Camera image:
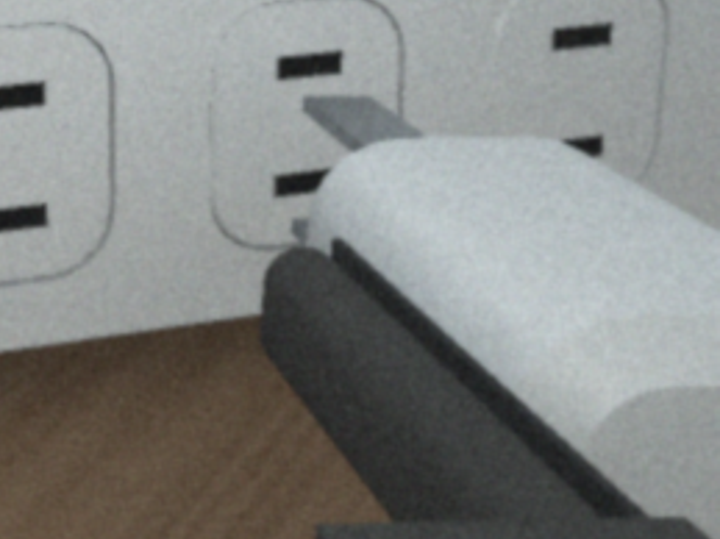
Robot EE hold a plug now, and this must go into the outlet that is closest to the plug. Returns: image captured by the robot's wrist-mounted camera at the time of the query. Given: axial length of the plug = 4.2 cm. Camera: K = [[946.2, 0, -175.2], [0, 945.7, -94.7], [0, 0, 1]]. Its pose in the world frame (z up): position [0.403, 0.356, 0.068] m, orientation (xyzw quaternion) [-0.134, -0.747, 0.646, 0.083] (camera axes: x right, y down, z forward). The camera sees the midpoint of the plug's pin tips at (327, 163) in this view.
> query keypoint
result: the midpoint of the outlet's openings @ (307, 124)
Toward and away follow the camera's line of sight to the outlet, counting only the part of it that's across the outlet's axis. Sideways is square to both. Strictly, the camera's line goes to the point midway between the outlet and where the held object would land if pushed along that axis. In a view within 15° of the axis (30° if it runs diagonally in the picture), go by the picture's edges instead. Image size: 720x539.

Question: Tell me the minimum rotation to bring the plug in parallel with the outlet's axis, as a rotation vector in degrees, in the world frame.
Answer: [3, 0, 9]
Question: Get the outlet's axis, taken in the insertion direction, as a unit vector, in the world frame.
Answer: [-0.16, -0.99, 0.00]
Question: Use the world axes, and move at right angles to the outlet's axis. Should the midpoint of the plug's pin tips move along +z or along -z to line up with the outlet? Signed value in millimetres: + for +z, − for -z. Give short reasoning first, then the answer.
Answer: Move toward the bottom of the picture ≈ -2.3 mm, along [0.55, -0.09, -0.83]
Move to the far side ≈ 0.9 mm, along [-0.82, 0.13, -0.55]
z: -2.3 × -0.83 + 0.9 × -0.55 = 1.4 mm
=> 1.4
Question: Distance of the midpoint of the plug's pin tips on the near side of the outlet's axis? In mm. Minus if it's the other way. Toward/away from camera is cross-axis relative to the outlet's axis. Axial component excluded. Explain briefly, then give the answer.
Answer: Leading end at (327, 163), outlet at (307, 124)
Gap along the axis ≈ 5.8 mm
Pushed straight in, it lands at (289, 140)
Its miss has a component of 7.2 px to the near side
Scale that way ≈ 8.39 px/mm
Offset = 7.2 / 8.39 = 0.9 mm
=> 0.9
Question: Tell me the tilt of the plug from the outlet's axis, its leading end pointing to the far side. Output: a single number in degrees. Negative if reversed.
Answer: 6
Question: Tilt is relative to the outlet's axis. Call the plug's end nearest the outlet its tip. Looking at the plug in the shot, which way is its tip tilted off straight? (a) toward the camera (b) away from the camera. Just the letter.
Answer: b
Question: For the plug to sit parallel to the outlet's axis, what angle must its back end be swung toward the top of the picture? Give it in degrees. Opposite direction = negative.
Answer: 7
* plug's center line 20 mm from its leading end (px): (463, 284)
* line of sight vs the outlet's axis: 41 degrees
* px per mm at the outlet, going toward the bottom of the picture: 9.7
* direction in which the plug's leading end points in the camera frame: [0.00, -0.20, 0.98]
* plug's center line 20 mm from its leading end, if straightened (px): (503, 269)
